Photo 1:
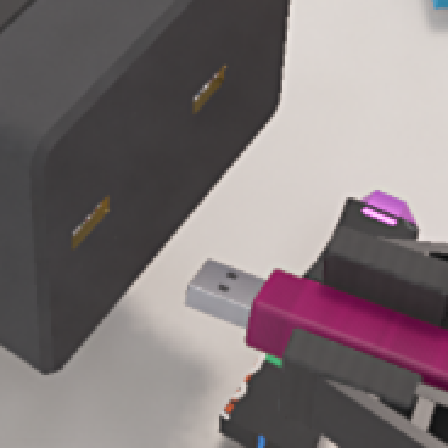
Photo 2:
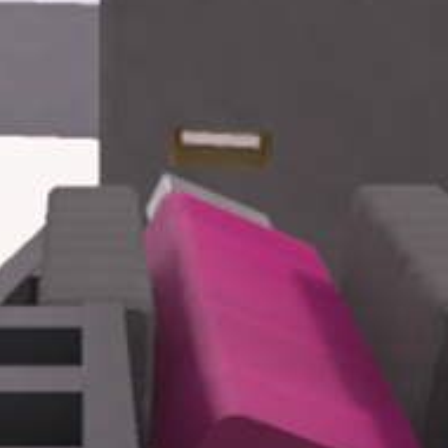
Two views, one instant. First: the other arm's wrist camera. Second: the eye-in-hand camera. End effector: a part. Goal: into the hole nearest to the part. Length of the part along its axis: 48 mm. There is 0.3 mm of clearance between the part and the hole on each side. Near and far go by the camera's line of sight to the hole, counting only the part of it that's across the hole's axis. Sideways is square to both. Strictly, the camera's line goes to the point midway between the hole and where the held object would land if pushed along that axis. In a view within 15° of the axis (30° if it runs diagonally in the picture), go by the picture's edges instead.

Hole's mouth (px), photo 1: [90, 223]
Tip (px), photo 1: [196, 281]
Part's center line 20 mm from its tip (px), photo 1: [303, 321]
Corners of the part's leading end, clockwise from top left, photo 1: [208, 257], [204, 277], [183, 305], [187, 284]
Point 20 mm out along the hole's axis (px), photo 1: [178, 274]
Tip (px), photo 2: [206, 212]
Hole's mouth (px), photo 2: [219, 148]
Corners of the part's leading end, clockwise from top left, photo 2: [164, 171], [267, 215], [247, 251], [145, 209]
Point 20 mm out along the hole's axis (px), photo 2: [208, 207]
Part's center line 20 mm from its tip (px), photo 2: [234, 298]
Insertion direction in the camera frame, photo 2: [0.19, -0.47, 0.86]
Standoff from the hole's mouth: 23.7 mm
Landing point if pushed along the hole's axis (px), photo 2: [220, 141]
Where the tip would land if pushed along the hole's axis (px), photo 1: [90, 220]
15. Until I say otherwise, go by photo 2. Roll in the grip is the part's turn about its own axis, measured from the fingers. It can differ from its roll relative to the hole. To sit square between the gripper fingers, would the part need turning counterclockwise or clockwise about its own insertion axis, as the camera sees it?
Counterclockwise
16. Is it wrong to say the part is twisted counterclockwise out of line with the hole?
Yes
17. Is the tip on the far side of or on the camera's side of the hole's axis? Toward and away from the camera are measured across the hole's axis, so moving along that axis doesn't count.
Camera's side
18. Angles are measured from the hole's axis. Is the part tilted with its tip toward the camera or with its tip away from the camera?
It's tilted 2° with its tip away from the camera.
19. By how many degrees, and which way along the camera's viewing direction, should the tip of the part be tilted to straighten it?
2° toward the camera
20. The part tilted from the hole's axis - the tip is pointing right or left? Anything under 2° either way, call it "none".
Left
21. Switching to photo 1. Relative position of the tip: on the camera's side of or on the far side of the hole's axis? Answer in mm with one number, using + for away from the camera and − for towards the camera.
-0.7
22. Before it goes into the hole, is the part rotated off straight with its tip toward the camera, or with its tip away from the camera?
It's rotated with its tip toward the camera.
